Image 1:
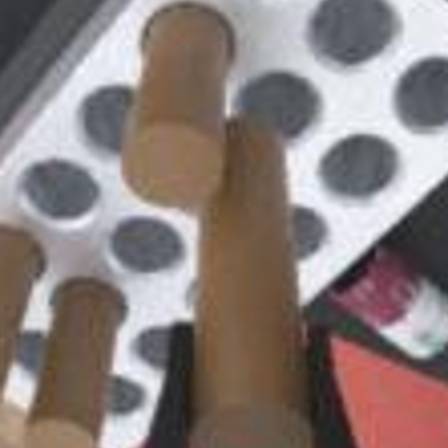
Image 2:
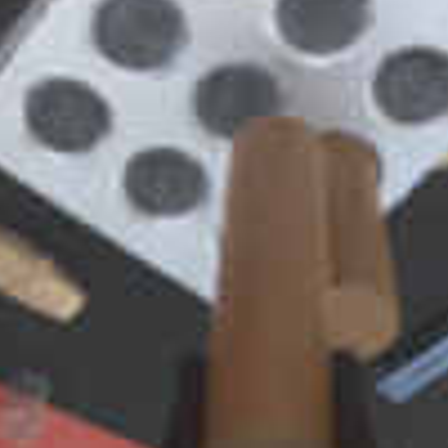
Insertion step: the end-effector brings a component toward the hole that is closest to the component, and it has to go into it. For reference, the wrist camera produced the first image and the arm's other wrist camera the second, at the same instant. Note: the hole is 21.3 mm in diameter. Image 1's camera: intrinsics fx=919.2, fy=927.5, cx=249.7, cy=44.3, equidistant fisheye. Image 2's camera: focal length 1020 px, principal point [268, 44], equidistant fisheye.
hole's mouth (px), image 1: [277, 111]
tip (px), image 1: [243, 151]
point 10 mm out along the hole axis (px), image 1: [278, 131]
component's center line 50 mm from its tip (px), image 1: [247, 286]
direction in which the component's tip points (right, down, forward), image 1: [-0.02, -0.44, 0.90]
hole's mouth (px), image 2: [237, 107]
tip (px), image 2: [276, 155]
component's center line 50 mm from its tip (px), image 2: [272, 302]
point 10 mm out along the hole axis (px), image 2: [236, 128]
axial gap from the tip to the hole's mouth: 20.7 mm
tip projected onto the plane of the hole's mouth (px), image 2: [276, 109]
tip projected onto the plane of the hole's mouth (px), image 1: [243, 109]

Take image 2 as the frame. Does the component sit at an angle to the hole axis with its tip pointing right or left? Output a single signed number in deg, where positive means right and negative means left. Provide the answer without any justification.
1.3
